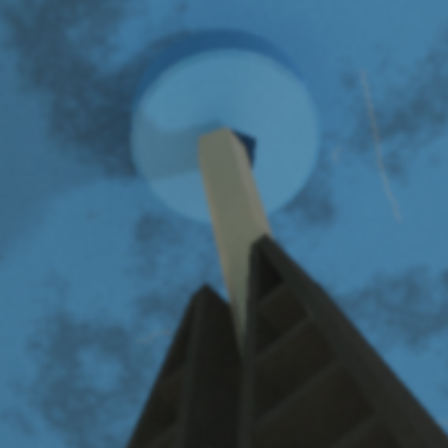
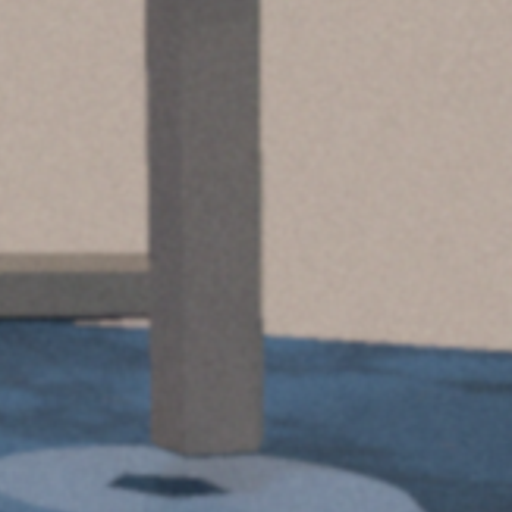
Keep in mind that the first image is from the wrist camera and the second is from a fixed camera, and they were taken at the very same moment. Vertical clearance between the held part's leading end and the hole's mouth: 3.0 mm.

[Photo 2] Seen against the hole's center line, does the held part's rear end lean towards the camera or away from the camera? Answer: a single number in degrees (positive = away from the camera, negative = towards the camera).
-1.3
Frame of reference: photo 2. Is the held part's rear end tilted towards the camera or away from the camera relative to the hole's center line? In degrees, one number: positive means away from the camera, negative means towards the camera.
-1.3
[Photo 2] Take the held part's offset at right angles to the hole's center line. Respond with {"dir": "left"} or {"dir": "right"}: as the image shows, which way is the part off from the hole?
{"dir": "right"}
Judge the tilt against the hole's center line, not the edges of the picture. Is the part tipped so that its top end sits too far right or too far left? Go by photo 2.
left
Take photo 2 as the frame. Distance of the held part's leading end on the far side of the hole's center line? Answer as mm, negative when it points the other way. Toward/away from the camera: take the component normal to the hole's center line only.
1.8
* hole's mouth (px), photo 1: (232, 152)
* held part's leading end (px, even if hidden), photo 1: (218, 147)
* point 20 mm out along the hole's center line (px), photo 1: (241, 195)
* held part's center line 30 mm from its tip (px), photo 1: (240, 227)
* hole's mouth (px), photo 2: (167, 485)
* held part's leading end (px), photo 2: (211, 449)
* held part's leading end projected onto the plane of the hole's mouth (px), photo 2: (208, 485)
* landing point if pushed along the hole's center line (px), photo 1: (217, 141)
